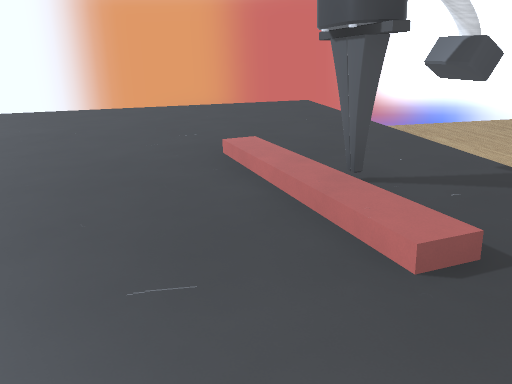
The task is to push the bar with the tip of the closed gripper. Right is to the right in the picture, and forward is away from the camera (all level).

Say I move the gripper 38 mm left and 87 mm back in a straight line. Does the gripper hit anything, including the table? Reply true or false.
true
